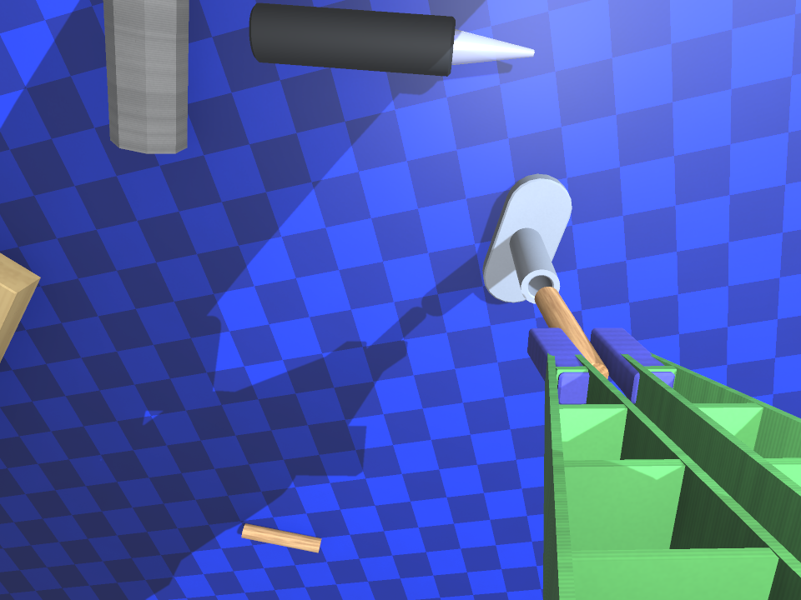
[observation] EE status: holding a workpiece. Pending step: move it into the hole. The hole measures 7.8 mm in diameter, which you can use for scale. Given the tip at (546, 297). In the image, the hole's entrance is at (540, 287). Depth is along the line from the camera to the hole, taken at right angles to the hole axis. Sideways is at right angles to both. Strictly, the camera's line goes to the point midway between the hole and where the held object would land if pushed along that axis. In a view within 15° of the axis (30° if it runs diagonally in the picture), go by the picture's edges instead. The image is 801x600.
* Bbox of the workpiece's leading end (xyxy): [534, 286, 559, 308]
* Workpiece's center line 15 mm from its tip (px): (560, 321)
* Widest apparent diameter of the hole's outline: 25 px
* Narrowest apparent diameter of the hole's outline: 21 px
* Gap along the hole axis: 11.3 mm
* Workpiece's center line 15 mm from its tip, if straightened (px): (554, 321)
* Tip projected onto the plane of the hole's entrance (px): (541, 282)
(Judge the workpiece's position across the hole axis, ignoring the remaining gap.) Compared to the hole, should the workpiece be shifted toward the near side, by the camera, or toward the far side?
Toward the far side, 1.7 mm.
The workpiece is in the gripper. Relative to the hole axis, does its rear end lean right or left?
Right
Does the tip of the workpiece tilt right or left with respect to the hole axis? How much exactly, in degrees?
6° left
